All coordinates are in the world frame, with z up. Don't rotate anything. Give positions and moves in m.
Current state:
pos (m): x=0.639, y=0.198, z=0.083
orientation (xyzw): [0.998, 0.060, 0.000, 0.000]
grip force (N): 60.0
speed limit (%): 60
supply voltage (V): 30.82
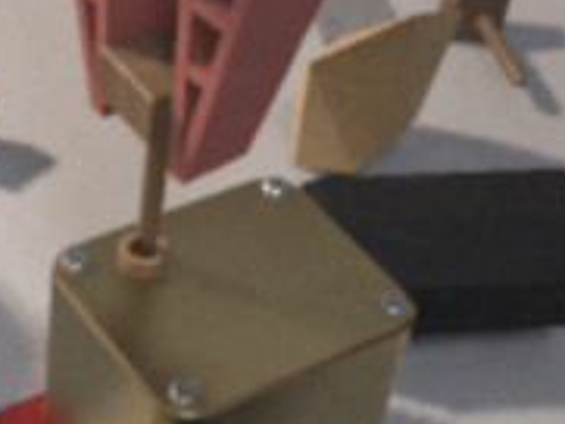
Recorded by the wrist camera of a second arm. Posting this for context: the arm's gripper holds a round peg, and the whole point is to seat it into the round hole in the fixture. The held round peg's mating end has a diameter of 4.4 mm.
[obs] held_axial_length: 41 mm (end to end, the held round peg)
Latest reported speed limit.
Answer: 60%

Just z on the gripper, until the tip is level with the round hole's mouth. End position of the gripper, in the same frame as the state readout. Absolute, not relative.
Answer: x=0.639, y=0.198, z=0.082

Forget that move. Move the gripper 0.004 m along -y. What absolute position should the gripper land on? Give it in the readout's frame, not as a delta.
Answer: x=0.639, y=0.194, z=0.083
